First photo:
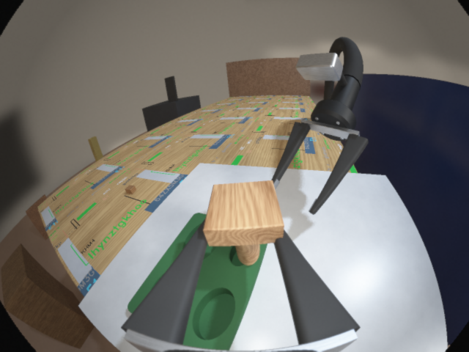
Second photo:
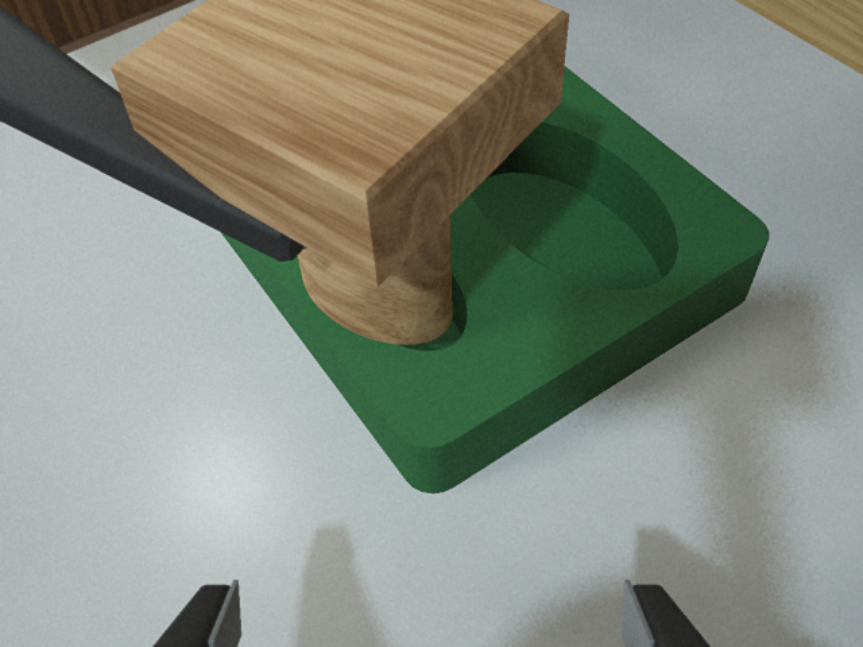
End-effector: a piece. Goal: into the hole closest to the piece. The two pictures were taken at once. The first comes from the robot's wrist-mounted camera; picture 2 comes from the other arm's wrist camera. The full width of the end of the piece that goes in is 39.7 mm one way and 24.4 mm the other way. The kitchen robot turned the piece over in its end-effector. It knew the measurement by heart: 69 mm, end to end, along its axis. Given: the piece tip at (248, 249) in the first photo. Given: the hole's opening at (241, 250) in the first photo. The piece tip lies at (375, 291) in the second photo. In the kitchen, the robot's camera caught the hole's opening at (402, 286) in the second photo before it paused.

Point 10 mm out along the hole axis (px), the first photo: (241, 245)
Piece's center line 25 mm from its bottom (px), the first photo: (246, 235)
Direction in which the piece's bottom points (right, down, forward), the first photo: [0.09, 0.87, 0.49]
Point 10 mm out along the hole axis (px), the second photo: (399, 258)
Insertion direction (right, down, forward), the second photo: [0.03, 0.60, 0.80]
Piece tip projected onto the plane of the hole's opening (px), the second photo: (377, 301)
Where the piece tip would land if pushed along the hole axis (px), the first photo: (248, 251)
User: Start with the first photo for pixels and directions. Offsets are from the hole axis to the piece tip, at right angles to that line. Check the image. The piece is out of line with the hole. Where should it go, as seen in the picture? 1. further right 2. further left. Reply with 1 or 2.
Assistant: 2
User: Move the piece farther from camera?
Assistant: Yes
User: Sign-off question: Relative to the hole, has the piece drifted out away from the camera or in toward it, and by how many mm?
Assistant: In toward the camera, 2.6 mm
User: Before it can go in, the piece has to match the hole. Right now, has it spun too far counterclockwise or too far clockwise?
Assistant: counterclockwise
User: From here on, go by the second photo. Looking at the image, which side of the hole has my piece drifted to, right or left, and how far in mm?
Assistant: Left, 6.2 mm
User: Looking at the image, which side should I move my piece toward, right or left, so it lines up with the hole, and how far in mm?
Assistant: Right, 6.2 mm
